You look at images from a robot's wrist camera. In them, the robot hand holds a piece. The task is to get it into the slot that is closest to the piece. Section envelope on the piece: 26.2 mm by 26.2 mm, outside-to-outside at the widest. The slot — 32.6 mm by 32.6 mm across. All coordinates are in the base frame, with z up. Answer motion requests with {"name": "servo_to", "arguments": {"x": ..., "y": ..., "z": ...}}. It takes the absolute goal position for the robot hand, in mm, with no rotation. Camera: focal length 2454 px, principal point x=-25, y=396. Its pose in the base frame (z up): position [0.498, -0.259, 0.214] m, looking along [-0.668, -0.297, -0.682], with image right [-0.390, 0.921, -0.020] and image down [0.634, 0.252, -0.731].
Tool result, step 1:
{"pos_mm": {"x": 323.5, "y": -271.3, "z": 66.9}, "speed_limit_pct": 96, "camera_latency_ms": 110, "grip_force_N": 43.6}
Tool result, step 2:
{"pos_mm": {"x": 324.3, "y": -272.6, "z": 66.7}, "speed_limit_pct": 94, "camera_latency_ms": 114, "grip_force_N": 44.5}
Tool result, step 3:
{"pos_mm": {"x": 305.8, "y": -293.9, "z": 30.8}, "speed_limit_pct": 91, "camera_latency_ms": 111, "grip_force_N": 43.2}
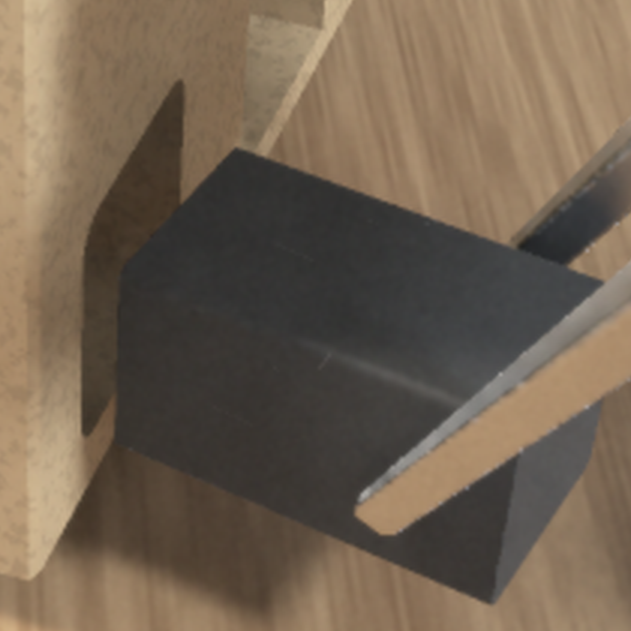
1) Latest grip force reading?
43.2 N

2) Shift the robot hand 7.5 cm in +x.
{"name": "servo_to", "arguments": {"x": 380.8, "y": -293.9, "z": 30.8}}
